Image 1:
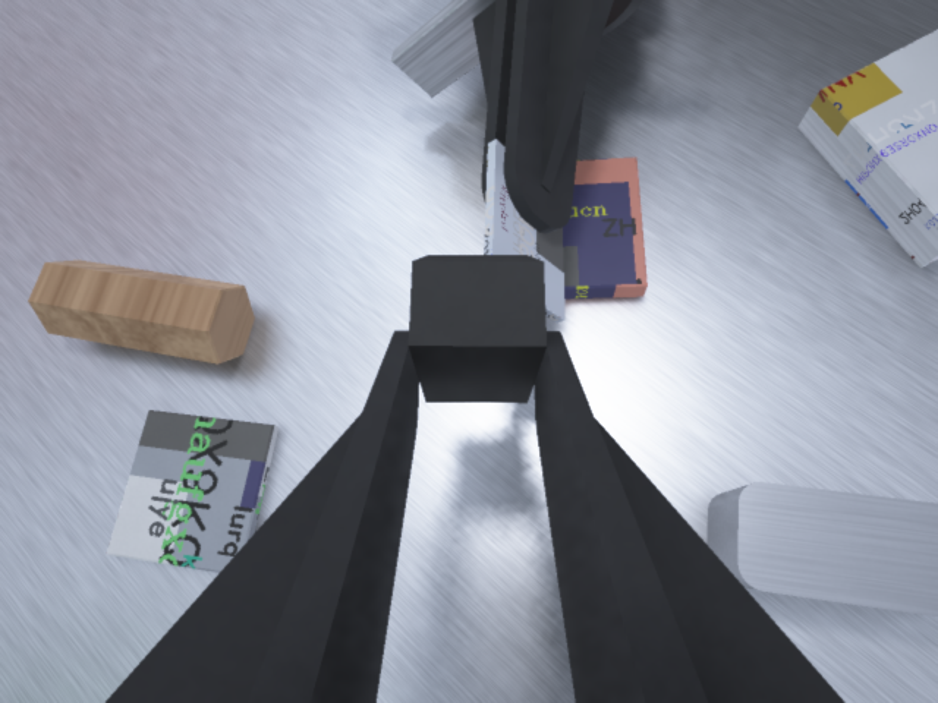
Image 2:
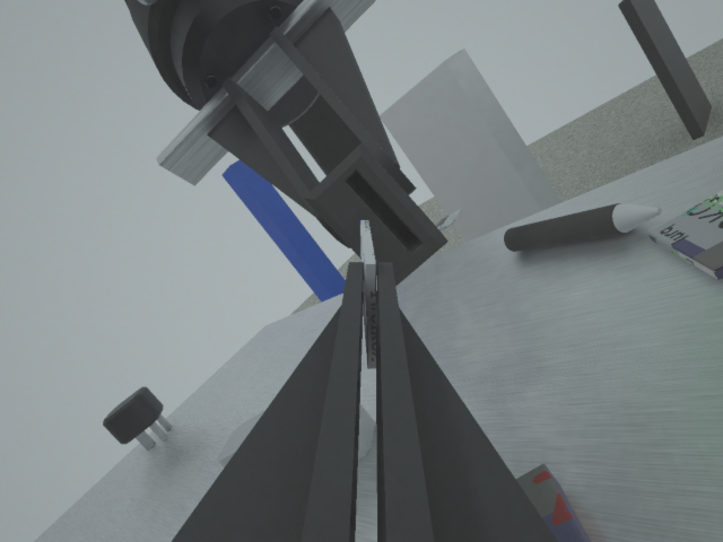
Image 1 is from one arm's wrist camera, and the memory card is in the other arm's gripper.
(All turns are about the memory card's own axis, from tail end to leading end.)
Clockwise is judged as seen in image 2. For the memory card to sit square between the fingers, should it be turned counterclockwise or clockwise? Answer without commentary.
Clockwise
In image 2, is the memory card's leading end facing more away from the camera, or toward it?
Away
